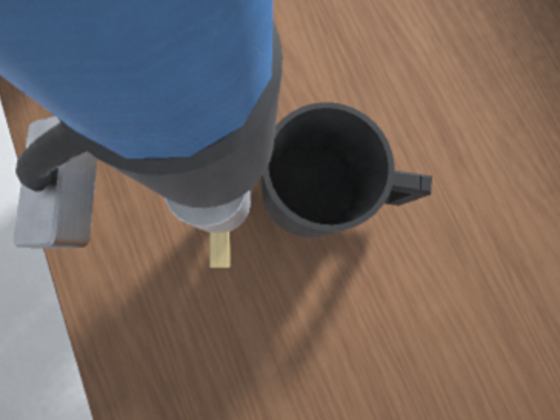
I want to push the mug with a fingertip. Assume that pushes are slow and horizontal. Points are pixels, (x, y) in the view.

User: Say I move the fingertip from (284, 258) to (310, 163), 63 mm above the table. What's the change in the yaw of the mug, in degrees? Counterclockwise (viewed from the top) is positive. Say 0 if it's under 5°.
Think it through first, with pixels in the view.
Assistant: In the view, it goes mostly up.
The center of mass is at (324, 182). Projected to the push's height, it's at (330, 175).
The push's line passes left of the center of mass.
Pushing up, left of the center of mass, turns it clockwise.
Answer: -35
